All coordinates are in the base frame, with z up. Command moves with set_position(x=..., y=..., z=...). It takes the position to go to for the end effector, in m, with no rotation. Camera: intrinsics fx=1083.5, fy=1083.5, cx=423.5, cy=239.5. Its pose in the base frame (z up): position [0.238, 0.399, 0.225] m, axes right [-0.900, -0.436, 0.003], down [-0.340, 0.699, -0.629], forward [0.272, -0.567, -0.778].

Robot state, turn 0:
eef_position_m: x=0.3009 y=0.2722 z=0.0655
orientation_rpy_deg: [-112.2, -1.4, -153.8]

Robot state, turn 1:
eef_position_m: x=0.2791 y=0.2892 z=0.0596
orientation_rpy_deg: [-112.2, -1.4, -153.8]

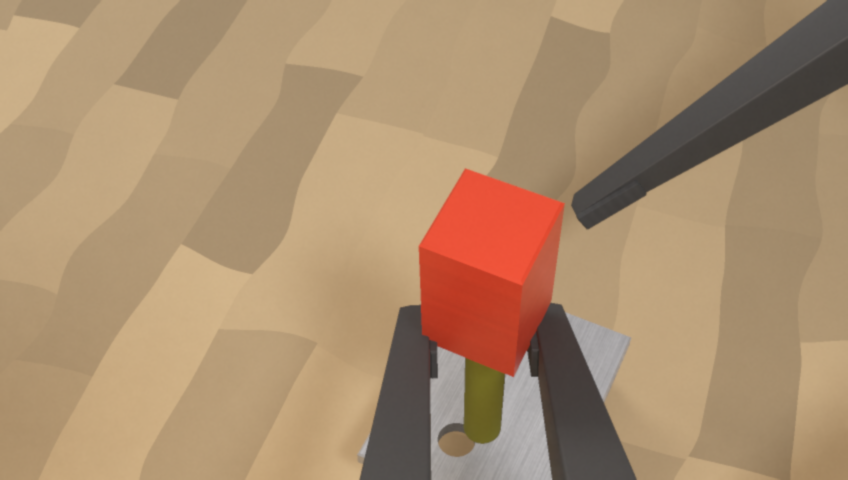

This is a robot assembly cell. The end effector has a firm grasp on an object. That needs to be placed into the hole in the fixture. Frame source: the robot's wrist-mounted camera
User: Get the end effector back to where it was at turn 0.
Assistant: set_position(x=0.3009, y=0.2722, z=0.0655)
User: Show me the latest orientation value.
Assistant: [-112.2, -1.4, -153.8]
